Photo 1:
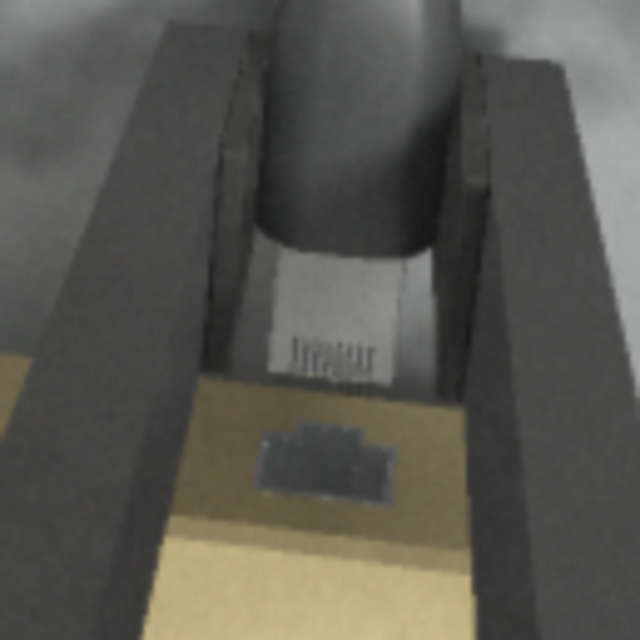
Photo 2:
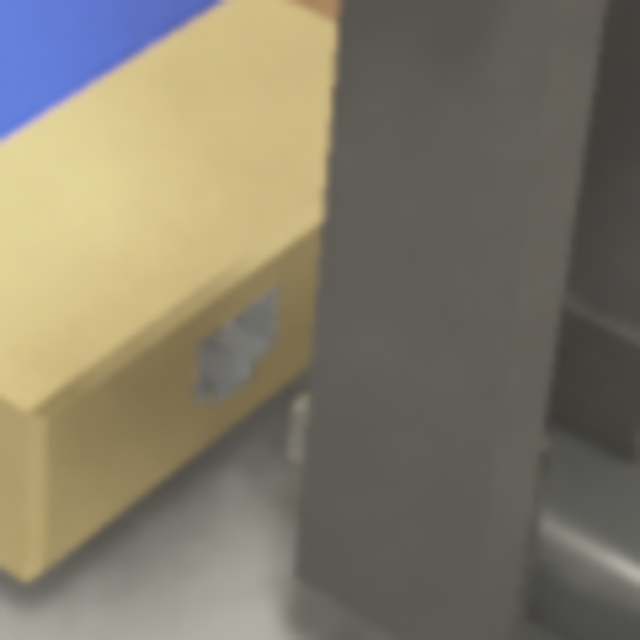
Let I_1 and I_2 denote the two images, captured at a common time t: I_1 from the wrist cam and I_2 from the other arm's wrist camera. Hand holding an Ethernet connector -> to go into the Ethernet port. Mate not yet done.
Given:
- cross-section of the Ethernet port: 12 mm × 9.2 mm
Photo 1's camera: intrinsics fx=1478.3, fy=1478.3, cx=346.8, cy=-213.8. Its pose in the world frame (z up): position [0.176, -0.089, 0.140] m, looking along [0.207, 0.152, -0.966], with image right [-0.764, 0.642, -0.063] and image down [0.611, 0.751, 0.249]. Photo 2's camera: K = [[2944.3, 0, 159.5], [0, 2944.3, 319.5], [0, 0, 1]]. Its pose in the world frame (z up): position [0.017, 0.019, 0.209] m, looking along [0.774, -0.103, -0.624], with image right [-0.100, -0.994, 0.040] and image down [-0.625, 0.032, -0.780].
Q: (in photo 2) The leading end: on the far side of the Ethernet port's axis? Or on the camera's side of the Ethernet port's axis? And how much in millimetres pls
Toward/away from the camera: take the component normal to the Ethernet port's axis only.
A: Far side, 1.7 mm
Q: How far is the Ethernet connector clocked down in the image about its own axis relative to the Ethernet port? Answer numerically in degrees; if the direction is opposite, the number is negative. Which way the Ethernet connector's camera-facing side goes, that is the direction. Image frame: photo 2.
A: 1.2
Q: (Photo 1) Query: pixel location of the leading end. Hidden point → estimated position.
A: x=331, y=357
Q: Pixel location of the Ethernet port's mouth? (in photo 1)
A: x=326, y=468
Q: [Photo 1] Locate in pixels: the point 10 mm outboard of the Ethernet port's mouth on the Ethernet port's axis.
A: x=335, y=378
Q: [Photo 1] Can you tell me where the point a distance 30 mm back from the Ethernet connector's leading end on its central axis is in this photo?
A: x=362, y=70
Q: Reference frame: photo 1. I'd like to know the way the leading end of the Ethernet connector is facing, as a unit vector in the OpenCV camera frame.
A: [-0.09, 0.96, 0.25]
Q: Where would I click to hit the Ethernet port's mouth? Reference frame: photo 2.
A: x=236, y=344
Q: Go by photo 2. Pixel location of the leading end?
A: x=323, y=402
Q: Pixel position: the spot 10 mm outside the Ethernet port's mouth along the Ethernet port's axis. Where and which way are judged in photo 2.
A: x=314, y=387
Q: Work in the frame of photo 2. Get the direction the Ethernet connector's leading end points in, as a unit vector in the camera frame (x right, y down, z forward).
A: [-0.77, -0.42, 0.48]
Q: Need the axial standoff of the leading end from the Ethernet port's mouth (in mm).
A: 10.9 mm
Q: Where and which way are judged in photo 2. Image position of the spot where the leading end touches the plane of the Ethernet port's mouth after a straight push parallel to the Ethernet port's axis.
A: x=239, y=356
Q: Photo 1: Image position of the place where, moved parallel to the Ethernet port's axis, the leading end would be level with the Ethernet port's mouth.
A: x=321, y=454
